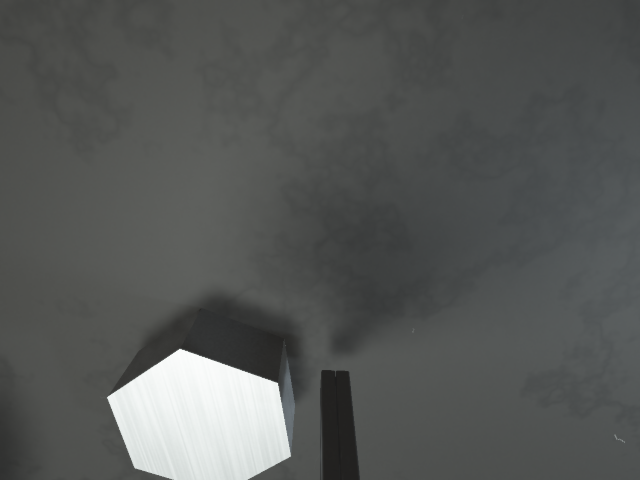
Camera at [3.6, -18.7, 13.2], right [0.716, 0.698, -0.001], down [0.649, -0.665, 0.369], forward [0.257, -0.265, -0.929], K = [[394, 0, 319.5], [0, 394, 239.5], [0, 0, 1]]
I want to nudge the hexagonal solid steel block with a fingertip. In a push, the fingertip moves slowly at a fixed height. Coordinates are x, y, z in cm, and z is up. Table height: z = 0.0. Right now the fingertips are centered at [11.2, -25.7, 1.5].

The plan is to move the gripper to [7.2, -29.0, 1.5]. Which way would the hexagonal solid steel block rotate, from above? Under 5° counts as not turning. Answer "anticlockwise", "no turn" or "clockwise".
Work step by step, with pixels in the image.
The push goes from [334, 379] to [195, 370].
In the image, it goes mostly left.
The center of mass is at [211, 401]. Projected to the push's height, it's at [210, 405].
The push's line passes above the center of mass.
Pushing left, above the center of mass, turns it counterclockwise.
Answer: anticlockwise
